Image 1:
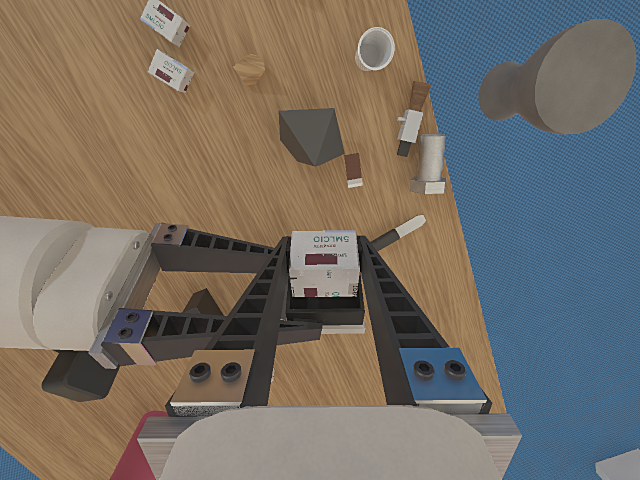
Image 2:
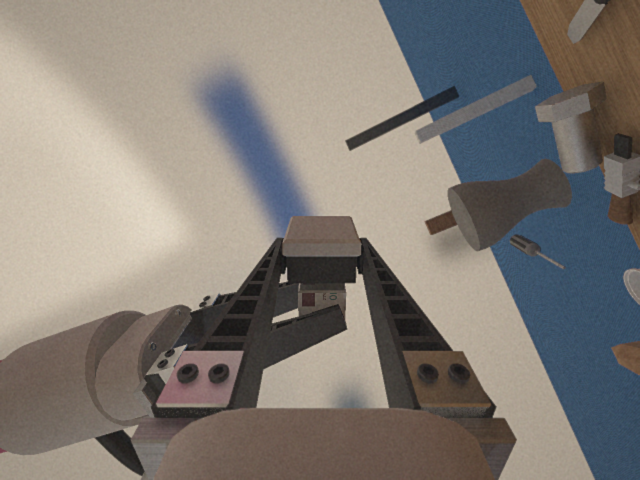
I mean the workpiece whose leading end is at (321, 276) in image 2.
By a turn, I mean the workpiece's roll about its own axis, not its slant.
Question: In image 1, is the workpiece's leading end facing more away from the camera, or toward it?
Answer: Away
